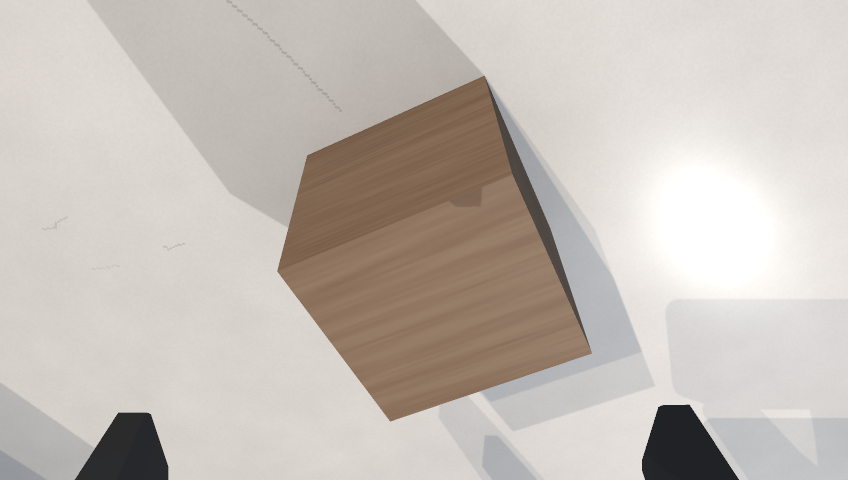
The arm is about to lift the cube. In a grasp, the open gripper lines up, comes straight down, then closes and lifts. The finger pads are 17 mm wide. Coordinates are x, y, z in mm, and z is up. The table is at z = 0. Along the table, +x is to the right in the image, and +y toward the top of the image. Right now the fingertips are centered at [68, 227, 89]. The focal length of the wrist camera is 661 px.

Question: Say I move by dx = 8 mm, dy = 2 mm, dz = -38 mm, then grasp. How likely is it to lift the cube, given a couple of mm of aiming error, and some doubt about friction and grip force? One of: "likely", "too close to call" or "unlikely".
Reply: too close to call
